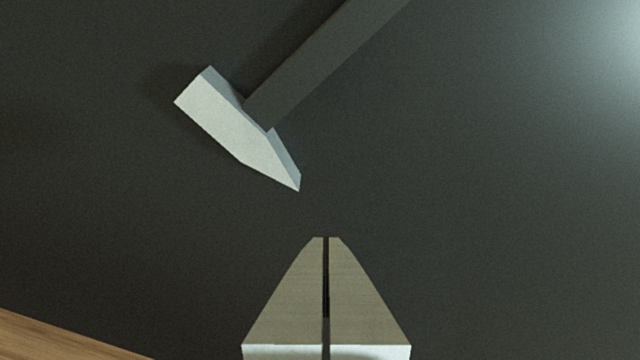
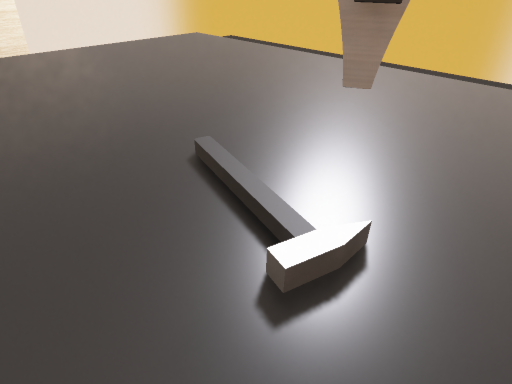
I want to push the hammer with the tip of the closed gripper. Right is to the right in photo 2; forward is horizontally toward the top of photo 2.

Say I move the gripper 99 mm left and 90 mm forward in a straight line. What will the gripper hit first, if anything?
Nothing
